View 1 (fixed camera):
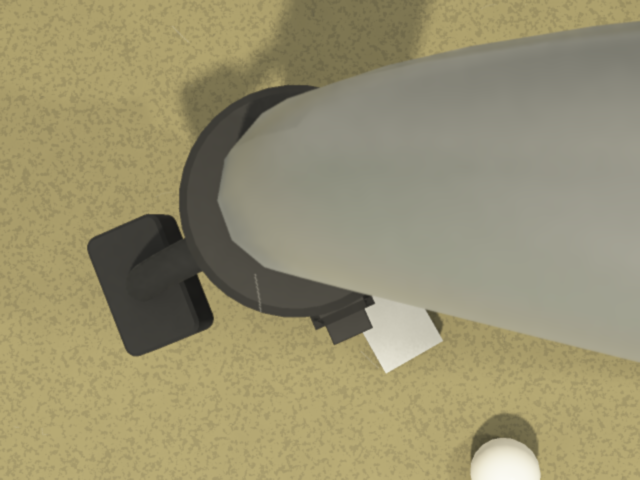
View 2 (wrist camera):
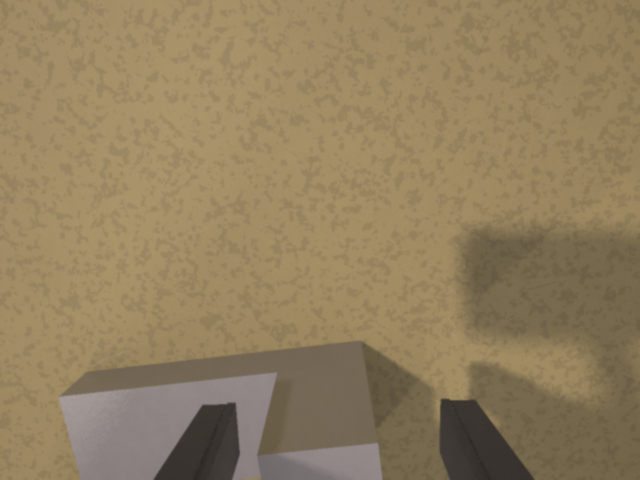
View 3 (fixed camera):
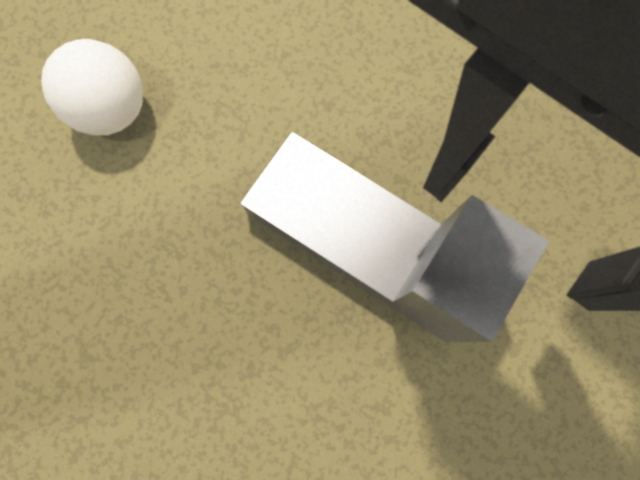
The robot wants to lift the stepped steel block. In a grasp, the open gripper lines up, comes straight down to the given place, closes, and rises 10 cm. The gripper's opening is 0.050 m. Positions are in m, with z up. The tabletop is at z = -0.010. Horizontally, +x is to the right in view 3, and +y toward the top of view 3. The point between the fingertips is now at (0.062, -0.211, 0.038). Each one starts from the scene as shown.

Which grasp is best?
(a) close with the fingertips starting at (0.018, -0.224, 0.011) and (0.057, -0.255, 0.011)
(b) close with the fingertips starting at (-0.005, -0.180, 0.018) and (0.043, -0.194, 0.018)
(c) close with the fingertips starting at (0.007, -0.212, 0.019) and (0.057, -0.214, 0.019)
(a)

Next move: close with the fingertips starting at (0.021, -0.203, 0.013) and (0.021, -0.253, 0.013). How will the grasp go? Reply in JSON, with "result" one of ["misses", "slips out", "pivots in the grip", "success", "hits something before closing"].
{"result": "slips out"}

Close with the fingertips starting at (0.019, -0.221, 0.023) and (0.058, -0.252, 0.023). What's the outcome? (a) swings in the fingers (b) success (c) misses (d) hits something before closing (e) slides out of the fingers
b

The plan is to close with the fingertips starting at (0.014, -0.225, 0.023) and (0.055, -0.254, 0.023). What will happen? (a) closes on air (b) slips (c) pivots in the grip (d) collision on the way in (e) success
e

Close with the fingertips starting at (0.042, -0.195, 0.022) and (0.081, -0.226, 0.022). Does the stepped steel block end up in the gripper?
Yes

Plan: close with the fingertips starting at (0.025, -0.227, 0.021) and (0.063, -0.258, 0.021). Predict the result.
It's held firmly, and lifts cleanly.
